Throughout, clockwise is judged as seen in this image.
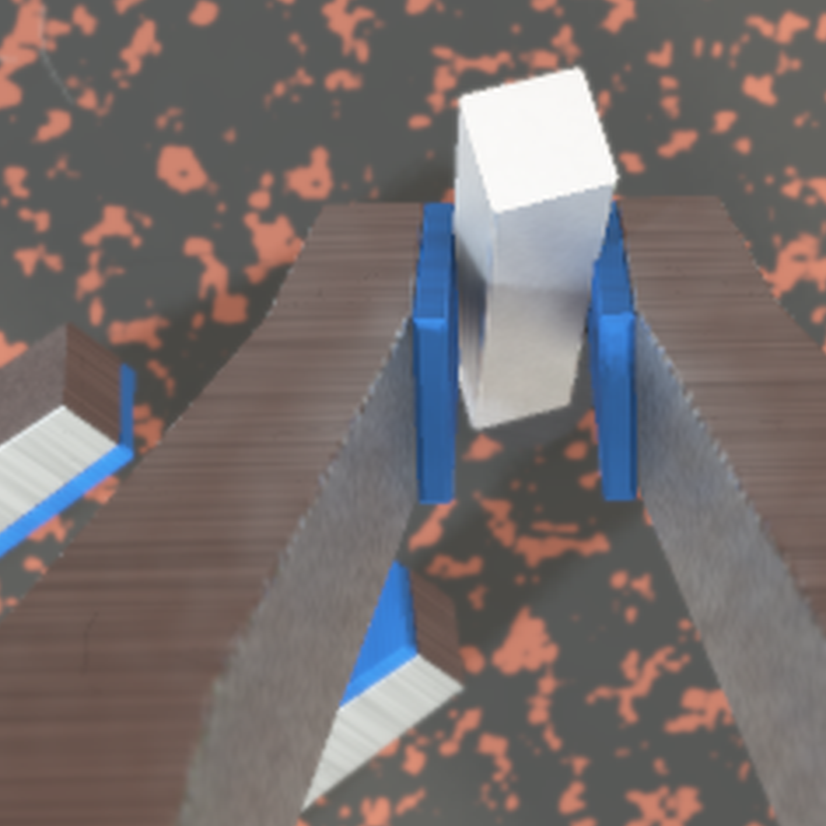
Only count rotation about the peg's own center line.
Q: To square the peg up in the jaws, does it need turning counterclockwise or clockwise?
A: clockwise
